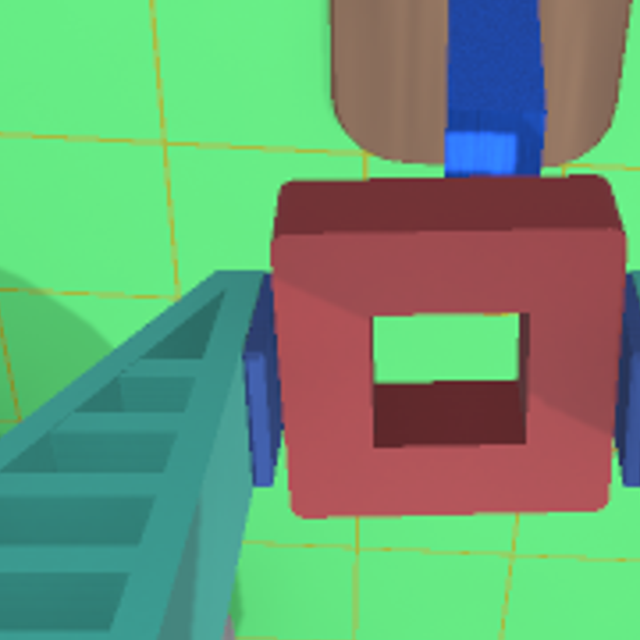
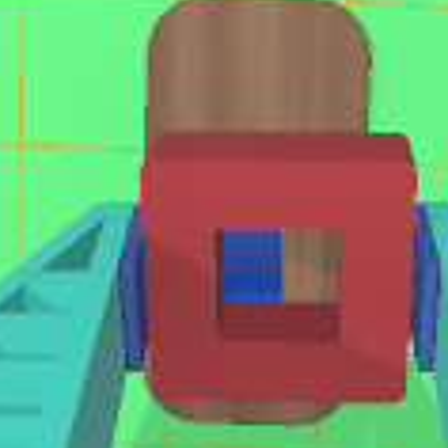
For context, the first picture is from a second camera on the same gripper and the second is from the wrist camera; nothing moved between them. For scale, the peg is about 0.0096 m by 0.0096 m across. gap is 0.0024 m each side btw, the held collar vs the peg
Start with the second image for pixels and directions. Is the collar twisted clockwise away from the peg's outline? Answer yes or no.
No

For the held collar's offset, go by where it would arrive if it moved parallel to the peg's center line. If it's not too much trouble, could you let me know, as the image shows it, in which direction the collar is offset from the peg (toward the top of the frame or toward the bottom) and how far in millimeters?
Toward the top of the frame, 11.3 mm

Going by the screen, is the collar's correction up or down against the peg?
The correction is down on the screen.

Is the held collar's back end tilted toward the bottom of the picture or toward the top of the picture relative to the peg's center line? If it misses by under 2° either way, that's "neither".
Down

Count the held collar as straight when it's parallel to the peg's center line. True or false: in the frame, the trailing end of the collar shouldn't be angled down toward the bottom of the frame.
True

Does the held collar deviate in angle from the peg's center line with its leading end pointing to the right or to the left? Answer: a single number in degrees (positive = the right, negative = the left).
2.6

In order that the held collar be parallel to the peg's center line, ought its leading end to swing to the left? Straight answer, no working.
Yes

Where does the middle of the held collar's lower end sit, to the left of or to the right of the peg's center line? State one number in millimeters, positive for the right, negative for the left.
4.7

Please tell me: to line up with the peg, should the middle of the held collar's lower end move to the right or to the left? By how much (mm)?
Left, 4.7 mm
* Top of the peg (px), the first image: (494, 152)
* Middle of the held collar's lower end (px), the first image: (445, 319)
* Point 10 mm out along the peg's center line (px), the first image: (495, 212)
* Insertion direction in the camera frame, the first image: [0.01, -0.67, 0.75]
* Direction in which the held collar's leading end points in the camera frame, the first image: [-0.03, -0.53, 0.84]
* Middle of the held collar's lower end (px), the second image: (281, 249)
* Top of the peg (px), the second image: (246, 307)
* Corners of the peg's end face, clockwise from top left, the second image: (212, 272), (282, 275), (279, 342), (210, 339)
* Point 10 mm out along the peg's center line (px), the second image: (244, 330)
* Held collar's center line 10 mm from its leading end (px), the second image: (278, 283)
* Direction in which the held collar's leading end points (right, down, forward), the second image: [0.03, -0.42, 0.91]
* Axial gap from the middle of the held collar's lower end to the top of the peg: 12.3 mm
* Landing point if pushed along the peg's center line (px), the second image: (280, 227)
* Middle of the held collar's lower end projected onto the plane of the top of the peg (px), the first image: (447, 244)

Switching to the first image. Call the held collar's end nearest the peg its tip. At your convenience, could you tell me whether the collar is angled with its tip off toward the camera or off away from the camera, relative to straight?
Away

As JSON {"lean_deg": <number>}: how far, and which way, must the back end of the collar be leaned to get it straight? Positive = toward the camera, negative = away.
{"lean_deg": -9.4}
